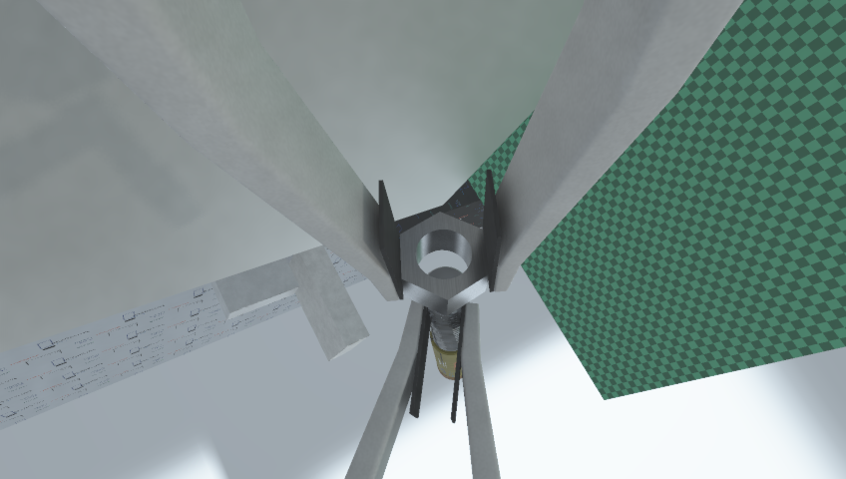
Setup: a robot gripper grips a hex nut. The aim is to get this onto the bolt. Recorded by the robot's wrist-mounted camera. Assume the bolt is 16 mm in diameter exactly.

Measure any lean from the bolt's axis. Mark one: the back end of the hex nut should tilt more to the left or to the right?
left
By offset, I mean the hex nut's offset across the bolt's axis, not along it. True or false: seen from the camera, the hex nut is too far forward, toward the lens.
False
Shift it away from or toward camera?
Toward
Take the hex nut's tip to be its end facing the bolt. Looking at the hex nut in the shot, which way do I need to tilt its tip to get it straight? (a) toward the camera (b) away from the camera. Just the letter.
b
